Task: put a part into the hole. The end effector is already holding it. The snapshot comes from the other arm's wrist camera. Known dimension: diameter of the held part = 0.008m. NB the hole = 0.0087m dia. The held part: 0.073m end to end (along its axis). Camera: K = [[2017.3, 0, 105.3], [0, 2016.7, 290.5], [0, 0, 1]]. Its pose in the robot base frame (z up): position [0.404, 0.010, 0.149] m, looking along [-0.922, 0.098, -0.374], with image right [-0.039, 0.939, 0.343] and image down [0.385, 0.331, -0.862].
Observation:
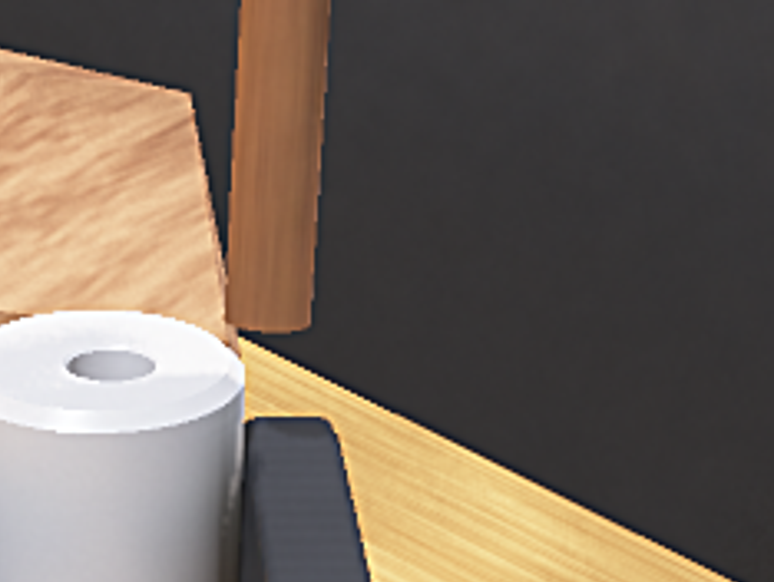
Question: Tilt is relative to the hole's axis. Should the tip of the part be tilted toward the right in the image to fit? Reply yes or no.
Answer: yes

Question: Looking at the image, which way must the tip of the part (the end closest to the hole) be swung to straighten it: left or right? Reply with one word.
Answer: right

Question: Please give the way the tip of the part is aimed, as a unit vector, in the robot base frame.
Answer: [0.16, 0.31, -0.94]

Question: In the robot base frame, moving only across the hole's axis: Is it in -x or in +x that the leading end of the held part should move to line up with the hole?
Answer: -x

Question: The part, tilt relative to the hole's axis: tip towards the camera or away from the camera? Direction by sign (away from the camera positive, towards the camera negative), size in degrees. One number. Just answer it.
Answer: -7

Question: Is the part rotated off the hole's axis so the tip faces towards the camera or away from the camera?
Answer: towards

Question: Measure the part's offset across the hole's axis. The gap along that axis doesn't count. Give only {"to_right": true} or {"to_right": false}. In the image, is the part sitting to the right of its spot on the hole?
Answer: {"to_right": true}

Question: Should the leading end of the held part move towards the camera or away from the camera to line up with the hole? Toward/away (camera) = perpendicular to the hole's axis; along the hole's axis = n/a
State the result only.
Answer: away

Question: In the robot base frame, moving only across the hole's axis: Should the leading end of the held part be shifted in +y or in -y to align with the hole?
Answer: -y

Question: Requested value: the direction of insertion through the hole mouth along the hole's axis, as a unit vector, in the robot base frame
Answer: [0.04, 0.34, -0.94]
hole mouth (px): [111, 362]
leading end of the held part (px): [266, 321]
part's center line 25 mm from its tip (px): [282, 52]
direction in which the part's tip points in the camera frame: [-0.04, 0.97, 0.23]
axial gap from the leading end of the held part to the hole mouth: 6.3 mm
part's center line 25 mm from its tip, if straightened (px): [274, 58]
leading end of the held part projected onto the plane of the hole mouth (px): [264, 384]
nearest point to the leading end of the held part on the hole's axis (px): [111, 301]
